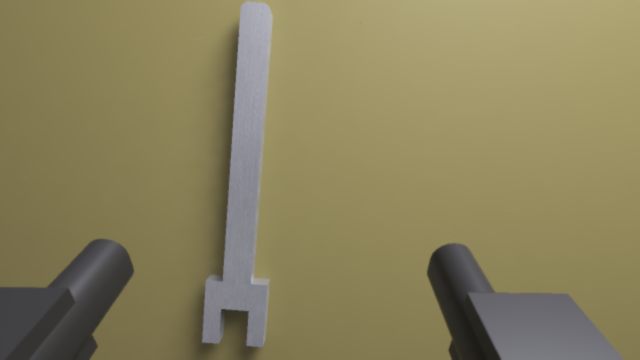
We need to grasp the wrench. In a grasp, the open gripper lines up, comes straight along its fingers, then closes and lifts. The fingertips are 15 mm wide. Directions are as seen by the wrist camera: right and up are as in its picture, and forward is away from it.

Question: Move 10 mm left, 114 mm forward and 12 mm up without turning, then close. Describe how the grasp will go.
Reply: It's held firmly, and lifts cleanly.

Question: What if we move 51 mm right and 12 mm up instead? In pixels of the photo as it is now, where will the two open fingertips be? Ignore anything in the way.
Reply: [319, 215] and [614, 219]
